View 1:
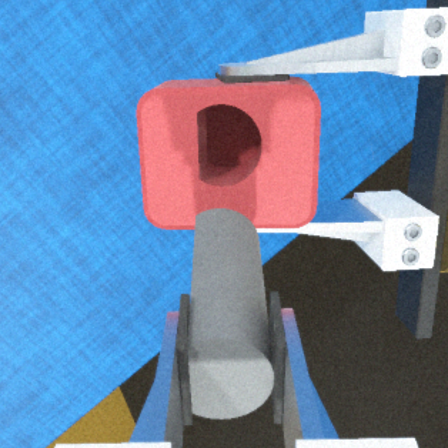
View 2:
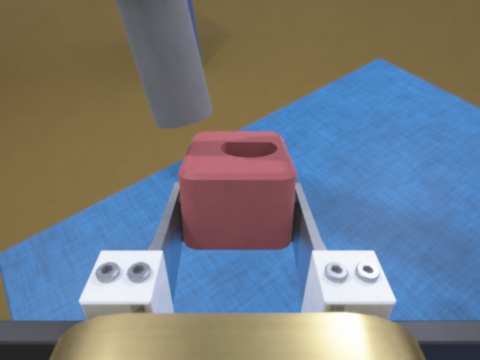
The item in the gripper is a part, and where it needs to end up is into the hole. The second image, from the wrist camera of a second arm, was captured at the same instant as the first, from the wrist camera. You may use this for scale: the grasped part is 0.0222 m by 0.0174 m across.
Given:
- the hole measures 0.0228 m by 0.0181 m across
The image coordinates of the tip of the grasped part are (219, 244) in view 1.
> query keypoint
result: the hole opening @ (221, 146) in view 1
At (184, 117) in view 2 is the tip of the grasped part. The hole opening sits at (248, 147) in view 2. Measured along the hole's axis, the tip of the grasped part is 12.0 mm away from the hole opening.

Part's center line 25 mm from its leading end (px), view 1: (220, 293)
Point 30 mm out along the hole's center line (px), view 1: (212, 168)
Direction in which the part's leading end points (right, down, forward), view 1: [0.02, -0.58, 0.81]
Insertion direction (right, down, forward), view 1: [0.09, -0.42, 0.90]
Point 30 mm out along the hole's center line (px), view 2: (249, 68)
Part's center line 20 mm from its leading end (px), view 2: (169, 63)
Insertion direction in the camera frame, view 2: [0.00, 0.91, 0.42]
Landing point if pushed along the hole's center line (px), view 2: (186, 147)
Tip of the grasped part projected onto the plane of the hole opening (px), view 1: (222, 231)

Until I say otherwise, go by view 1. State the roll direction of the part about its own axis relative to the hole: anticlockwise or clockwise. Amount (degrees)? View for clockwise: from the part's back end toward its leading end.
0 degrees

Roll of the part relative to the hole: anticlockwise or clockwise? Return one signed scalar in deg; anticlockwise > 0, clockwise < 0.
0

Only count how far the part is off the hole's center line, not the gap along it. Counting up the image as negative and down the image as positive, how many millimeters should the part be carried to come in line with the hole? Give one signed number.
-24.8 mm

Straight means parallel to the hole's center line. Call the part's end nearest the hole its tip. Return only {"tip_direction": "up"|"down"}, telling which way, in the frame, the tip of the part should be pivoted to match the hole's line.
{"tip_direction": "down"}

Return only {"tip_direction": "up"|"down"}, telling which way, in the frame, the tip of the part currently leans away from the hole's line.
{"tip_direction": "up"}

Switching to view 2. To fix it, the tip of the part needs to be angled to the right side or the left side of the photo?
It needs to be angled to the left side.

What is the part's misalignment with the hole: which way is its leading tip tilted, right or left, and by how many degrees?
Right, 11 degrees
